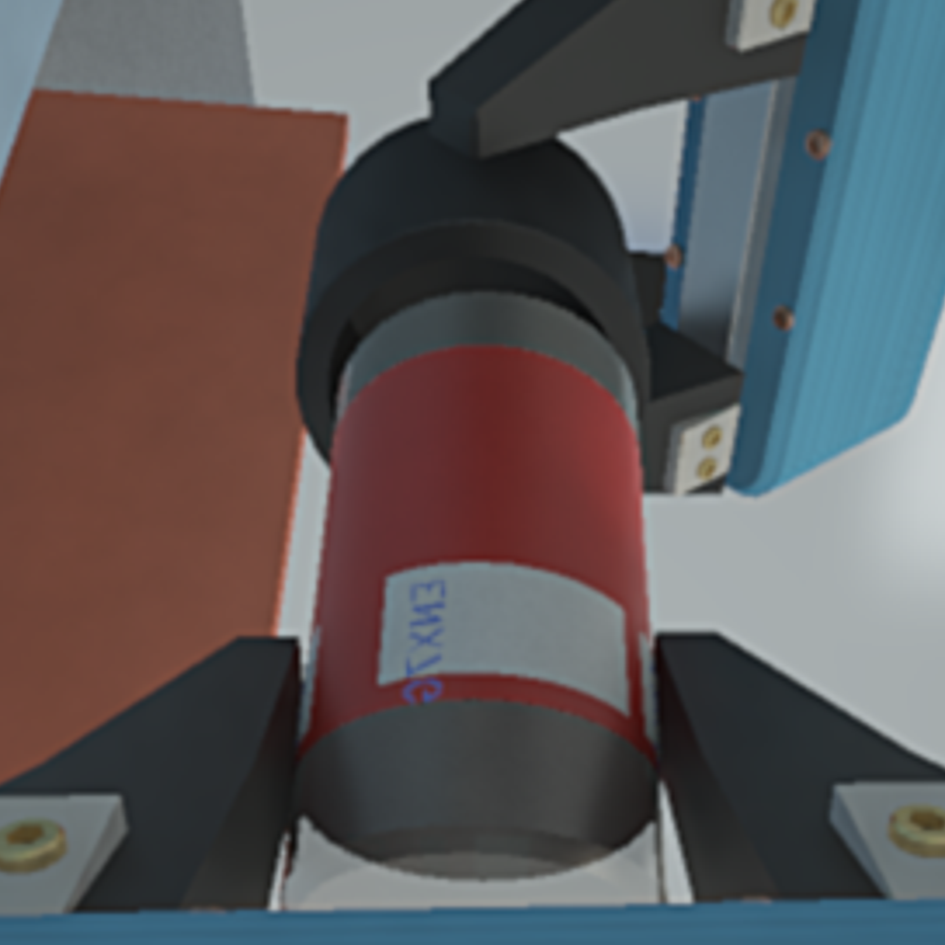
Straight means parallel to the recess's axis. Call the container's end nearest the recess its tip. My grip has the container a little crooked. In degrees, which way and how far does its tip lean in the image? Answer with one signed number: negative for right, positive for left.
-2.1°

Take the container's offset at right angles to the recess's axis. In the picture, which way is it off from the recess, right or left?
right

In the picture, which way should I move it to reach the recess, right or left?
left

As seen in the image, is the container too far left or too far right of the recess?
Too far right

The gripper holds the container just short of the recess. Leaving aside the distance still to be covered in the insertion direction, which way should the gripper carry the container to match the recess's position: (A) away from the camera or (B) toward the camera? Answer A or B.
A

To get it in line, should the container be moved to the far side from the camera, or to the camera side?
To the far side from the camera, 11.8 mm.

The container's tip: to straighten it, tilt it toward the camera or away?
Away, by 8.6°.
